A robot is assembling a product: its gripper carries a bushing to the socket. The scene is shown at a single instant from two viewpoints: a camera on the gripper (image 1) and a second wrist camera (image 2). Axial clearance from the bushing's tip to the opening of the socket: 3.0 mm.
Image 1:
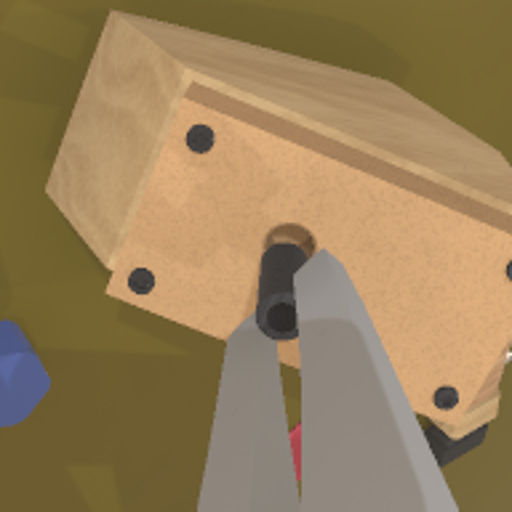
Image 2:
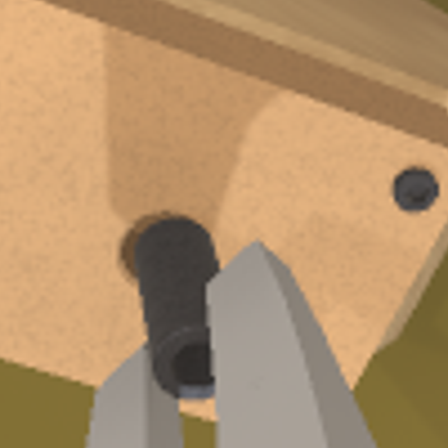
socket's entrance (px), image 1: (289, 248)
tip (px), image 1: (284, 264)
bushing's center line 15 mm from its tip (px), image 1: (283, 300)
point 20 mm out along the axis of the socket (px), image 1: (288, 296)
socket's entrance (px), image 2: (163, 253)
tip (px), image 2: (174, 253)
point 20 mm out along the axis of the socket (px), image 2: (184, 356)
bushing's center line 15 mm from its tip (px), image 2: (190, 329)
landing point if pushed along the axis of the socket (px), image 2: (171, 239)
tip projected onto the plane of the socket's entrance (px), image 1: (284, 257)

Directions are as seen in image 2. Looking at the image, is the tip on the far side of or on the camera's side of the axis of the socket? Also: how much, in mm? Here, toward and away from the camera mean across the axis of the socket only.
2 mm to the camera's side

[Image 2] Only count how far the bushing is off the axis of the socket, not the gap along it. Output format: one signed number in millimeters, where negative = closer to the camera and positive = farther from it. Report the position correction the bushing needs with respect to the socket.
2

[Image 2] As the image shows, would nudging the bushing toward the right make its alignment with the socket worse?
Yes

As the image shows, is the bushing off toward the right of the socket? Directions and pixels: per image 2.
Yes
